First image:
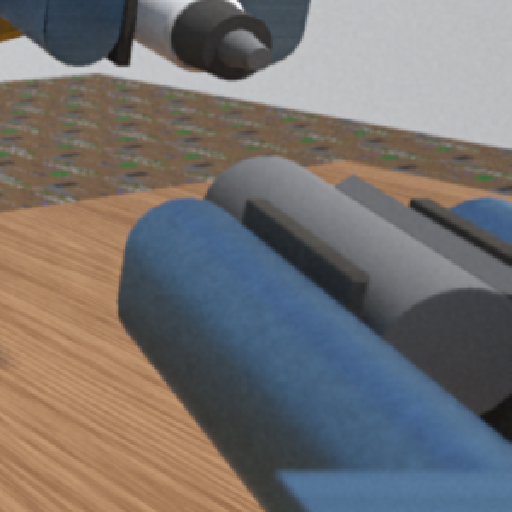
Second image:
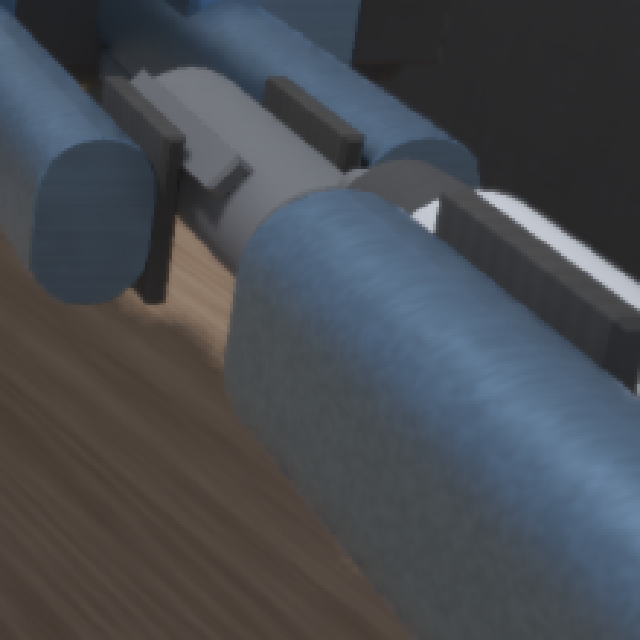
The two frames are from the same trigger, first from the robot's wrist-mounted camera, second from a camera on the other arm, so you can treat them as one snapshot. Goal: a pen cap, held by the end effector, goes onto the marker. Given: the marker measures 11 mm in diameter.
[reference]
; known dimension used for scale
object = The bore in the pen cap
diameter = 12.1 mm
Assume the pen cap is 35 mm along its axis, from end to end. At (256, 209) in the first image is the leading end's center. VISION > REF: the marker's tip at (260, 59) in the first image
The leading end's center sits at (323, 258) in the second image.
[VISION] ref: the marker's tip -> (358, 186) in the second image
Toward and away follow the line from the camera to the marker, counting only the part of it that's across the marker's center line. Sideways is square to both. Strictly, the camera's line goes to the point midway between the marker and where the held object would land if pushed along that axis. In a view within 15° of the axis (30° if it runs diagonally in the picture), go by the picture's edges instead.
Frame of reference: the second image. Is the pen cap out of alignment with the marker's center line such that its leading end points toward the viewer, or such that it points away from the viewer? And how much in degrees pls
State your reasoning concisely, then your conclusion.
Leading end at (323, 258)
30 mm back along its center line: (200, 142)
If it were straight, that would be at (200, 143)
The difference has a component of 0.4 px toward the viewer
At about 8.12 px/mm, that's 0.4 / 8.12 = 0.0 mm
Its back end leans asin(0.0 / 30) = 0° that way
=> 0 deg

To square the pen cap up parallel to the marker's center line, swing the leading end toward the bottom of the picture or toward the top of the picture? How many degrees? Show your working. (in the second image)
Leading end at (323, 258)
30 mm back along its center line: (200, 142)
If it were straight, that would be at (200, 143)
The difference has a component of 0.4 px toward the top of the picture
At about 9.14 px/mm, that's 0.4 / 9.14 = 0.0 mm
Its back end leans asin(0.0 / 30) = 0° that way
=> 0 deg

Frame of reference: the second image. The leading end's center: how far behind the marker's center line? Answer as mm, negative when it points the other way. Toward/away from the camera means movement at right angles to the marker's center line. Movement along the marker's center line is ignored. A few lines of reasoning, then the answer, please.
The second image: leading end at (323, 258), marker at (358, 186)
The first image: leading end at (256, 209), marker at (260, 59)
Let g be the gap along the axis, d the offset away from the second image's camera, and s the offset downward in the second image
s ≈ 6.7 mm
In the second image it looks -2.3 mm out along the axis: 0.57 g - 0.82 d + 0.03 s = -2.3
In the first image it looks 16.6 mm across the axis (down is positive): 0.91 d + 0.42 s = 16.6
Solving: g = 17.4 mm, d = 15.1 mm
=> +15.1

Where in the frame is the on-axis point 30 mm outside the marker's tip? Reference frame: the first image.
(404, 130)

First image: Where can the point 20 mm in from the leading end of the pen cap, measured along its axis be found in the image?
(354, 283)

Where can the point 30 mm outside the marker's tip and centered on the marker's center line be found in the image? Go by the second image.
(214, 68)

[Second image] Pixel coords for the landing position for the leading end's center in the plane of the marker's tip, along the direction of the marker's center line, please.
(417, 347)

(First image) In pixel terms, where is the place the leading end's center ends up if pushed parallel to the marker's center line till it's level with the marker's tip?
(192, 159)
